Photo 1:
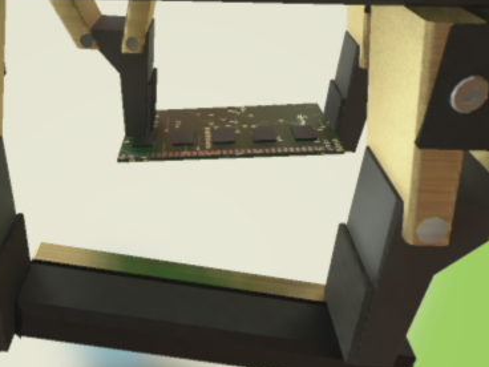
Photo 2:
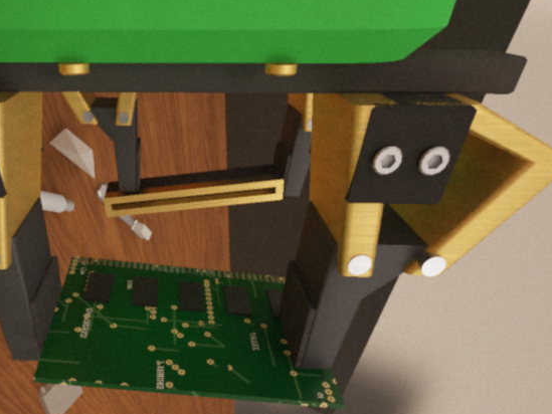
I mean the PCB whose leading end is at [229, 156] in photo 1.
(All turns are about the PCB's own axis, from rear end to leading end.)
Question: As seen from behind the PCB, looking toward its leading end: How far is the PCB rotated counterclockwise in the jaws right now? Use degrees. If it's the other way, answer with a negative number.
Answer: -6
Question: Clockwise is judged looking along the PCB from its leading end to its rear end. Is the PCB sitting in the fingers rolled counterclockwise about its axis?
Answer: Yes
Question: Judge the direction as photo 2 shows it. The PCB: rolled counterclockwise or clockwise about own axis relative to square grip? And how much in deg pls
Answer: 6 degrees clockwise
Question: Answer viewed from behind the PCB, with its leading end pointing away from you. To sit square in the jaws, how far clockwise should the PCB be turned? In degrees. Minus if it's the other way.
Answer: -6
